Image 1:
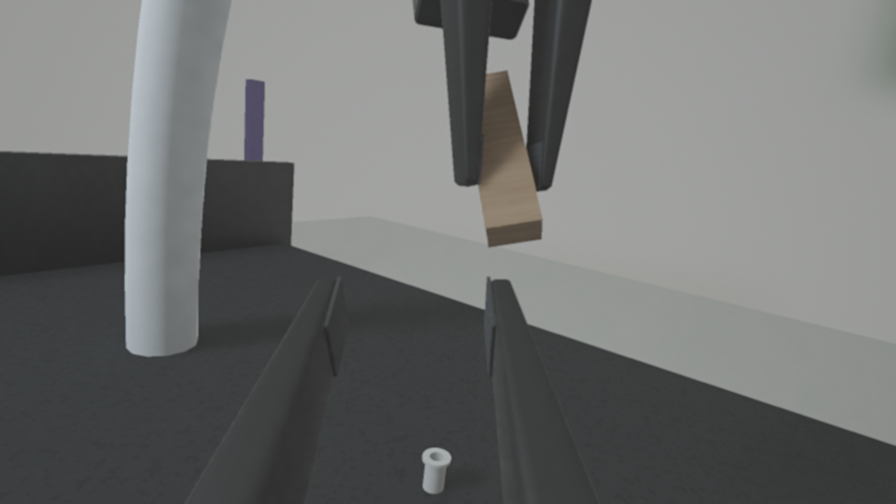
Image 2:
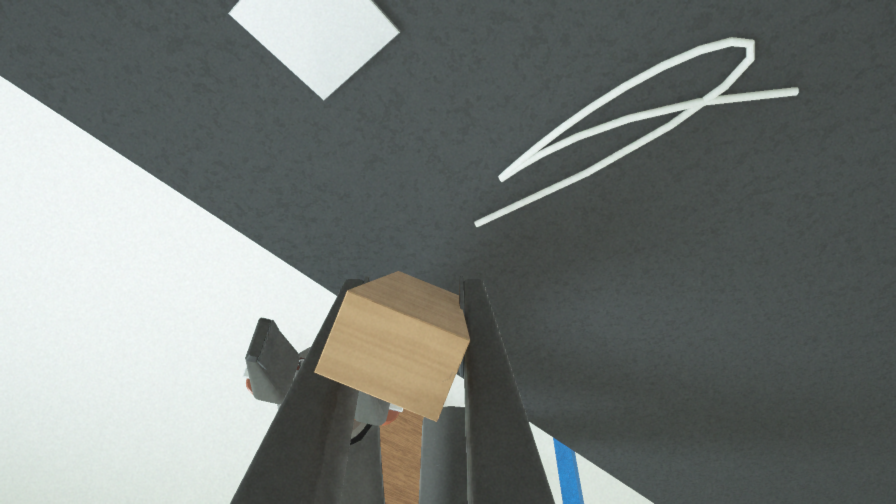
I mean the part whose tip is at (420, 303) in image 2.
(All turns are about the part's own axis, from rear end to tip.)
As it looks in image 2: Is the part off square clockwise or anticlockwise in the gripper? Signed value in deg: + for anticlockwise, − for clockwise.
-22
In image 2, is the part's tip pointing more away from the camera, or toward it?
away
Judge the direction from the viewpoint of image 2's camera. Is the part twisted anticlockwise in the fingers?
no
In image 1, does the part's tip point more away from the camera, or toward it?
toward
